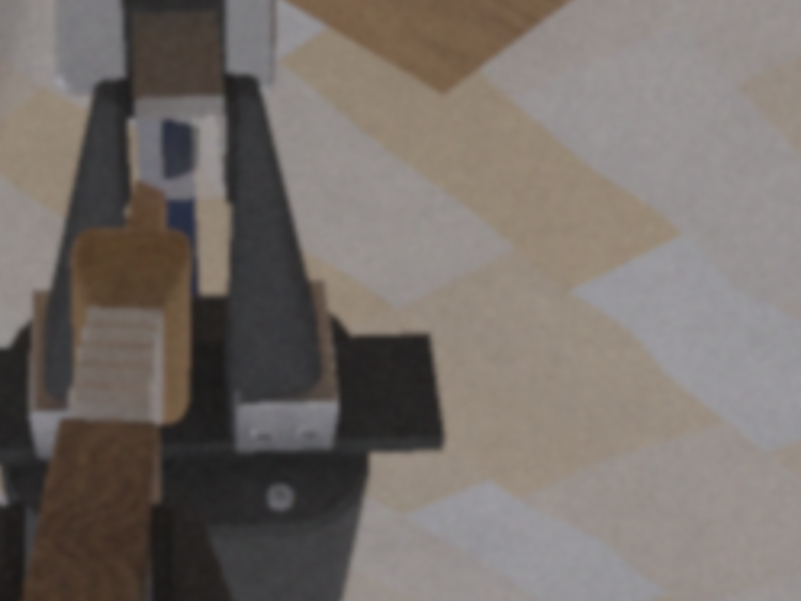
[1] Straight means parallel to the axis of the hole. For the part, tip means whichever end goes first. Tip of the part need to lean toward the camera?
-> Yes
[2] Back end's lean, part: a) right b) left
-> b
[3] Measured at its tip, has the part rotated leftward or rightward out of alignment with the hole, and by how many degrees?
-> Rightward, 5°
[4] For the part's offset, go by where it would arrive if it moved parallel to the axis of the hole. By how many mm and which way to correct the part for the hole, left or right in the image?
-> 4.1 mm right
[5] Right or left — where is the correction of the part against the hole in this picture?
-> Right
